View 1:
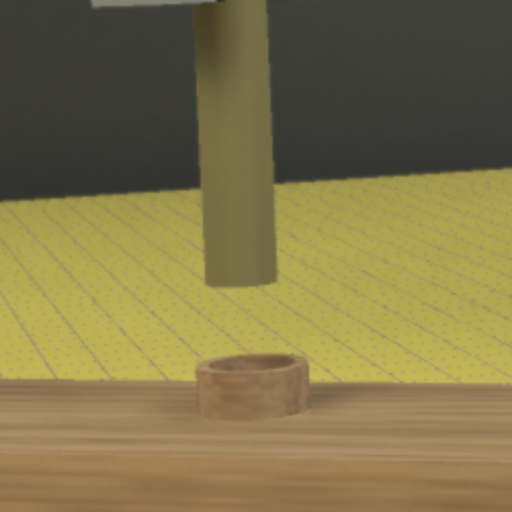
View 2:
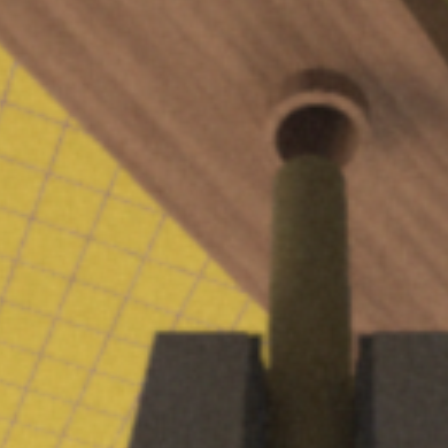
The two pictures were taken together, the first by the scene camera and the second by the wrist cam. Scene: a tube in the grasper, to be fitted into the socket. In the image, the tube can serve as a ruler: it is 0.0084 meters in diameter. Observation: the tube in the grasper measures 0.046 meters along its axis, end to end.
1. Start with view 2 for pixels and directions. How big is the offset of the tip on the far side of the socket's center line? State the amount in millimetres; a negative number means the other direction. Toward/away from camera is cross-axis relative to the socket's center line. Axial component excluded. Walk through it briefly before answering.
View 2: tip at [309, 185], socket at [316, 140]
View 1: tip at [241, 282], socket at [252, 363]
Let g be the gap along the axis, d the offset away from view 2's camera, and s the offset to the right in view 2
s ≈ -0.9 mm
In view 2 it looks 5.1 mm out along the axis: 0.55 g + 0.83 d = 5.1
In view 1 it looks 9.3 mm out along the axis: 0.98 g - 0.14 d + 0.1 s = 9.3
Solving: g = 9.6 mm, d = -0.2 mm
So: -0.2

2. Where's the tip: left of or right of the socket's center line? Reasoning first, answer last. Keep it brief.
Tip at [309, 185], socket at [316, 140]
Gap along the axis ≈ 9.5 mm
Pushed straight in, it lands at [309, 138]
Its miss has a component of 7.1 px left
Scale that way ≈ 8.37 px/mm
Offset = 7.1 / 8.37 = 0.8 mm
So: left

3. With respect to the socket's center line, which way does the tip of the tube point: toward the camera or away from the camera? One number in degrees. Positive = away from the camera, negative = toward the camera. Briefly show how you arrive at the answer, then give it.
Tip at [309, 185]
30 mm back along its center line: [310, 370]
If it were straight, that would be at [309, 370]
The difference has a component of 0.3 px toward the camera
At about 7.47 px/mm, that's 0.3 / 7.47 = 0.0 mm
Its back end leans asin(0.0 / 30) = 0° that way
So: 0
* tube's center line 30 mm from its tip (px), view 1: [230, 24]
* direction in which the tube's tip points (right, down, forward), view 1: [0.04, 1.00, 0.04]
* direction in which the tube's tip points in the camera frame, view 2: [0.00, -0.70, 0.71]
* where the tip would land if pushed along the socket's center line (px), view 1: [245, 364]
